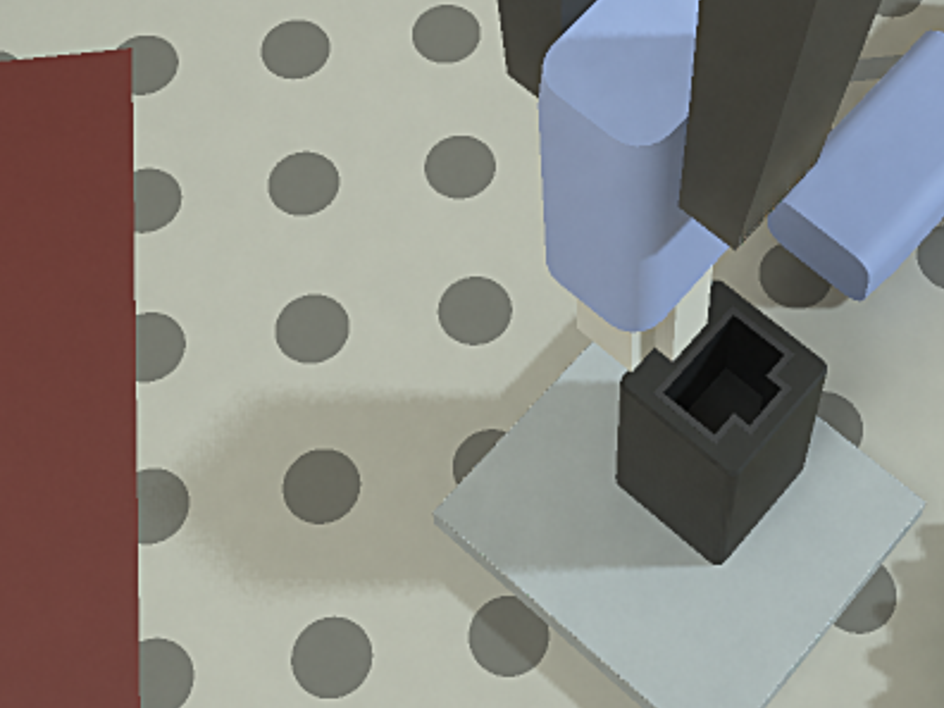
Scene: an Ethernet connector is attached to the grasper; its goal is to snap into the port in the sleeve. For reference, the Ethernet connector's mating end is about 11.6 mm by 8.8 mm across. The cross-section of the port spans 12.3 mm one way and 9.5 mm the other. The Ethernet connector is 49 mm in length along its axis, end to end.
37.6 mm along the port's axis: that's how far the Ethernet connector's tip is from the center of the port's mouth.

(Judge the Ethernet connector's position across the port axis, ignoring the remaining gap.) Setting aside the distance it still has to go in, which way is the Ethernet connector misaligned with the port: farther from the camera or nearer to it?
Nearer
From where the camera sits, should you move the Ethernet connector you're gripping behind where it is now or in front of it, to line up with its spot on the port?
Behind
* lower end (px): (644, 307)
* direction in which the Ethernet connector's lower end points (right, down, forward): [0.01, 0.55, 0.83]
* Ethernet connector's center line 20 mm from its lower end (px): (647, 213)
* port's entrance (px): (724, 374)
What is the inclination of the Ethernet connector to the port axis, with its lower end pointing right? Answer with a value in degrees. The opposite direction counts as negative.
1
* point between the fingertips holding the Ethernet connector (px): (659, 129)
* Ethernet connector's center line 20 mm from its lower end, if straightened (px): (651, 210)
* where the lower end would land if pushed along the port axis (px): (634, 453)
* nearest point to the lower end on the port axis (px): (746, 220)
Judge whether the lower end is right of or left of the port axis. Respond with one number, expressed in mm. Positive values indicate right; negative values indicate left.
-9
